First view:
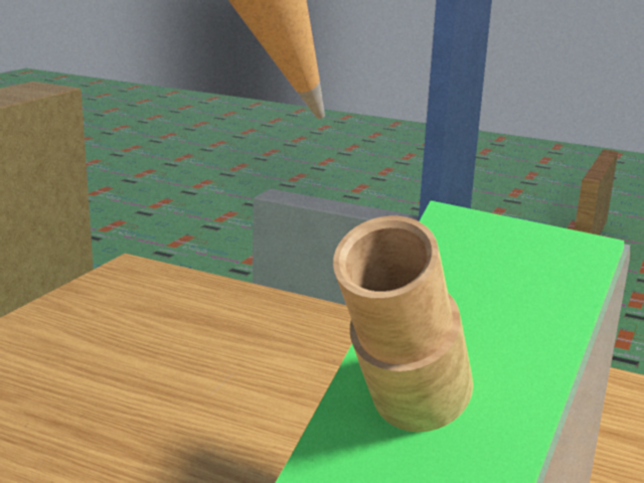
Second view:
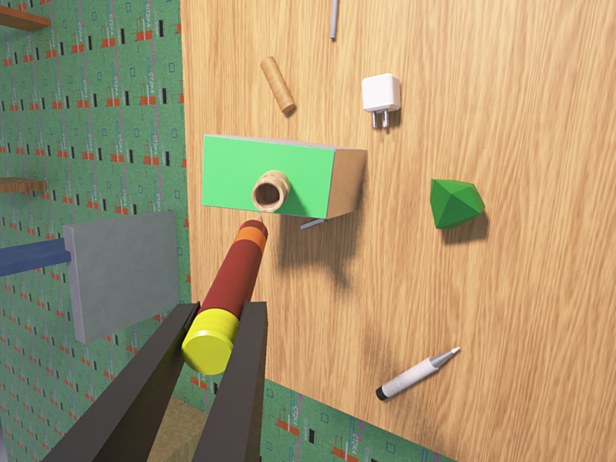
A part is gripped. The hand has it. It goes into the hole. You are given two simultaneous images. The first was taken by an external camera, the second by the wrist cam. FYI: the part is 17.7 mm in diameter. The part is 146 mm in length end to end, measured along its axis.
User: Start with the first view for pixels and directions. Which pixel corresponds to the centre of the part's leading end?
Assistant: (320, 116)
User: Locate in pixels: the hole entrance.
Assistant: (385, 255)
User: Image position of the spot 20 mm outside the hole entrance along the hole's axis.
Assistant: (369, 198)
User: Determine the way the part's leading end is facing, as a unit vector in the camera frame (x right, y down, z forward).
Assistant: [0.32, 0.64, 0.70]
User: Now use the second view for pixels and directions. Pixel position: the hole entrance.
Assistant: (267, 196)
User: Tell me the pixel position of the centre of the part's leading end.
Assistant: (260, 215)
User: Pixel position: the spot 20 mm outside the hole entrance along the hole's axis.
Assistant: (264, 201)
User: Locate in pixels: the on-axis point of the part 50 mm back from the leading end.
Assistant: (250, 242)
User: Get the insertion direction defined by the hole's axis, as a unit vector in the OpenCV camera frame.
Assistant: [0.02, -0.27, 0.96]
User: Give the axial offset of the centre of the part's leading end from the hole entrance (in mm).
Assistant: 44 mm
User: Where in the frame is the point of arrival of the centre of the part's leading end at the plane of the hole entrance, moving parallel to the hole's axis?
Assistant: (267, 203)
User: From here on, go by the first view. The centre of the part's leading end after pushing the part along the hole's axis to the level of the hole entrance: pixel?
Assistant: (362, 252)
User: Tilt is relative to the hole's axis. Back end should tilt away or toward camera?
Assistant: toward
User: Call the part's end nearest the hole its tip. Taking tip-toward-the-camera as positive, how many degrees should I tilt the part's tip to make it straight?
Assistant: -2 degrees
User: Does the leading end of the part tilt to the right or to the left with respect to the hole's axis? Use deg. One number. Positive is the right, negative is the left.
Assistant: +5
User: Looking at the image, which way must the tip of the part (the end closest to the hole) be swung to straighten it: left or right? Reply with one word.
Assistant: left
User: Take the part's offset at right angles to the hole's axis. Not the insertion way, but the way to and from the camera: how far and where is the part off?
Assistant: 3 mm too far from the camera
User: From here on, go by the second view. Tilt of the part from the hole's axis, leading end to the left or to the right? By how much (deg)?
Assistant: left, 1 degree
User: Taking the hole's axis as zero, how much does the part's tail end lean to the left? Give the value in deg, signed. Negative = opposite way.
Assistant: -1
